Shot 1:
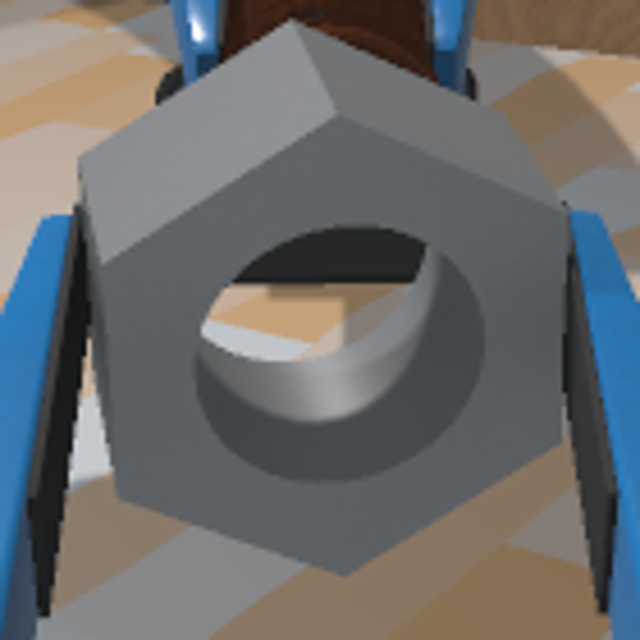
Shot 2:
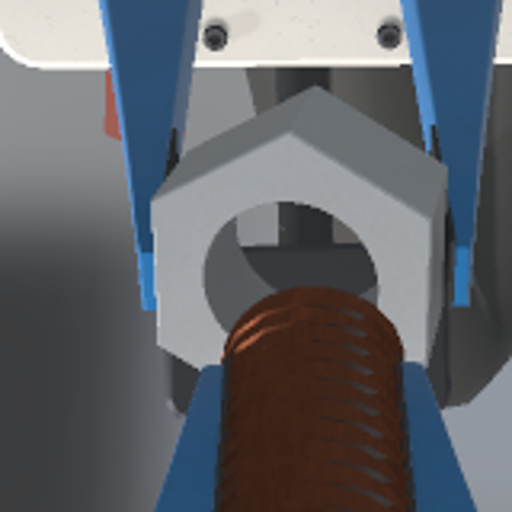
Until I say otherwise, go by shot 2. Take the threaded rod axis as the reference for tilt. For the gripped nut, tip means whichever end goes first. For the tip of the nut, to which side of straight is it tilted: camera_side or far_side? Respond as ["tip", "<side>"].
["tip", "camera_side"]

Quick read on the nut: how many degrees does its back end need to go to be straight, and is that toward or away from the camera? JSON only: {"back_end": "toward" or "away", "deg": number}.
{"back_end": "toward", "deg": 6}

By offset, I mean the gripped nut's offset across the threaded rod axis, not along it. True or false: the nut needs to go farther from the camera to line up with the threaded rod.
True

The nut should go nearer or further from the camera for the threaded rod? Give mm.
Further, 0.7 mm.

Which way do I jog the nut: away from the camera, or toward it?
away

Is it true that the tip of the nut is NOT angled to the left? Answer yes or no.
no

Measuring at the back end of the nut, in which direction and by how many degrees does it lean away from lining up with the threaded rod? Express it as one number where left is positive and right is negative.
-11°

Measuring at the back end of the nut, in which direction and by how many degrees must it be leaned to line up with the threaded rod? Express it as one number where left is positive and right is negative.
+11°

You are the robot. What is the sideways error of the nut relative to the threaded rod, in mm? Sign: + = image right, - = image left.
-2.5 mm

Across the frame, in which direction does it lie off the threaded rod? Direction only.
left

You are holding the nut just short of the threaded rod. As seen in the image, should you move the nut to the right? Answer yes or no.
Yes
